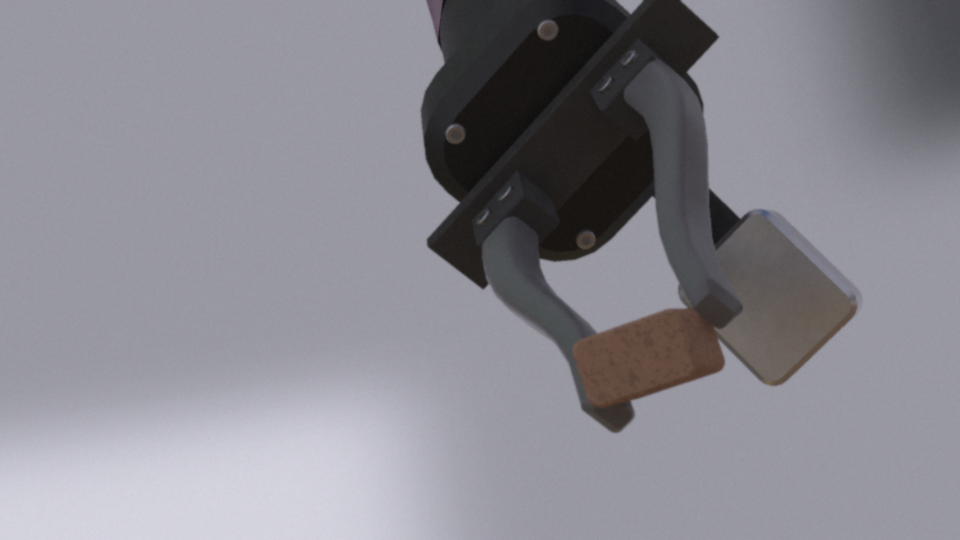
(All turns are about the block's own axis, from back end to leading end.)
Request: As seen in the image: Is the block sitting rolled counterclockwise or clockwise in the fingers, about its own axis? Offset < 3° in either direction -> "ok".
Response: clockwise
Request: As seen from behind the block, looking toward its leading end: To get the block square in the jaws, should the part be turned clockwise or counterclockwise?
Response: clockwise
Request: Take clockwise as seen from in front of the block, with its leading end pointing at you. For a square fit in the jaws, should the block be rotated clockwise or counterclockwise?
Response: counterclockwise
